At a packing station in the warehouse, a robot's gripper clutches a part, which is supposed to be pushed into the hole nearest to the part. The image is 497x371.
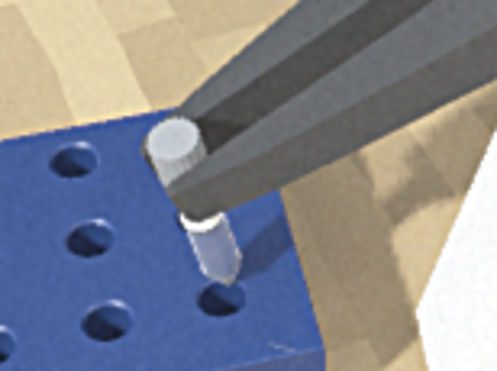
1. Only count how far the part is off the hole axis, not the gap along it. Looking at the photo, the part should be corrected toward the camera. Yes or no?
Yes
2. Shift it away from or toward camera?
Toward
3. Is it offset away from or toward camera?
Away
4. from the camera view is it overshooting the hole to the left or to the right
to the right
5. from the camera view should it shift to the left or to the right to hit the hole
to the left
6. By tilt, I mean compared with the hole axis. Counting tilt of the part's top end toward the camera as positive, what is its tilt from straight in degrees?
6°
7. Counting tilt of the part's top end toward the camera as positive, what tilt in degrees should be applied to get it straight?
-6°
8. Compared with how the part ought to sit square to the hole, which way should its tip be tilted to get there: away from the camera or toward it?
Toward it
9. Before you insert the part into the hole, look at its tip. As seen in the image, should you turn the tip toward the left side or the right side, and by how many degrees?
The left side, 10 degrees
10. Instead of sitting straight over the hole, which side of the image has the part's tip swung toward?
Right
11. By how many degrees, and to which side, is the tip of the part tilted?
10° to the right
